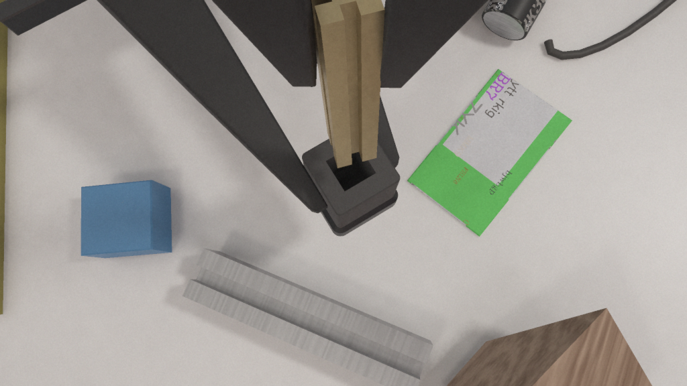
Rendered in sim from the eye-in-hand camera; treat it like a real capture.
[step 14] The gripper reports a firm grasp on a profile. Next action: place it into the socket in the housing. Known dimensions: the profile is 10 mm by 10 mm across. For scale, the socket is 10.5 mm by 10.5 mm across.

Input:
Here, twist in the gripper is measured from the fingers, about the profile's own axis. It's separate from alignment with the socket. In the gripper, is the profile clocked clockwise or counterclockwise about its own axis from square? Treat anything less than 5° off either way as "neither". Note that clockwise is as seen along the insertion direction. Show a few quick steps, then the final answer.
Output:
Across its leading end, its midline runs from (332, 150) to (370, 140)
Square in the fingers, that would run from (331, 145) to (371, 145)
So it's rolled about 16° counterclockwise
Answer: counterclockwise
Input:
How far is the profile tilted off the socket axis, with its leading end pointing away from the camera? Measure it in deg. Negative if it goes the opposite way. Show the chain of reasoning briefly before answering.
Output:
If it were straight, the profile would be seen about 18° from end-on
It's seen about 24° from end-on
Its rear end leans 24 - 18 = 6° away from the camera, so its leading end points toward the camera
Answer: -6
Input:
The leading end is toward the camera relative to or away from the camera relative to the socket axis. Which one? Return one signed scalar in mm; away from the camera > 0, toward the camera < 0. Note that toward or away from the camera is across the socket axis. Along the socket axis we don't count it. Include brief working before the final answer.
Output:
Leading end at (351, 145), socket at (350, 167)
Gap along the axis ≈ 19.9 mm
Pushed straight in, it lands at (350, 166)
Its miss has a component of 0.2 px away from the camera
Scale that way ≈ 3.37 px/mm
Offset = 0.2 / 3.37 = 0.1 mm
Answer: 0.1
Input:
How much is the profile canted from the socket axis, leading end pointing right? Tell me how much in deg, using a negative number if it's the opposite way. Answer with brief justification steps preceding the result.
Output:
Leading end at (351, 145)
50 mm back along its center line: (345, 21)
If it were straight, that would be at (356, 50)
The difference has a component of 12.0 px left
At about 6.09 px/mm, that's 12.0 / 6.09 = 2.0 mm
Its rear end leans asin(2.0 / 50) = 2° that way, so its leading end points right
Answer: 2
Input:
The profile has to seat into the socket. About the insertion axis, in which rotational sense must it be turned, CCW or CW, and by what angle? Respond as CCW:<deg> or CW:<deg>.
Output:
CCW:16
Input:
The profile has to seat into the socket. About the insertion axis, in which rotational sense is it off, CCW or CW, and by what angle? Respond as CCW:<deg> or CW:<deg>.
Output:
CW:16
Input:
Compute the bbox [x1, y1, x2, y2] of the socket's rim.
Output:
[325, 142, 376, 191]
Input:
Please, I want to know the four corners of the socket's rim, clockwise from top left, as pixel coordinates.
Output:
(325, 161), (356, 142), (376, 172), (344, 191)
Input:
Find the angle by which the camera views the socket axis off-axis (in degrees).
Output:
16°
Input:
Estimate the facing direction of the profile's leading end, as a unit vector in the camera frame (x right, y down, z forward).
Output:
[0.04, 0.33, 0.94]
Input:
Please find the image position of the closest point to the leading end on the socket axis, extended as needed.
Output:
(351, 145)
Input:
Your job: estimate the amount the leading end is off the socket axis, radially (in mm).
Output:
0.1 mm
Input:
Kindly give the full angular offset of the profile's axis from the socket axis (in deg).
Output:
6°
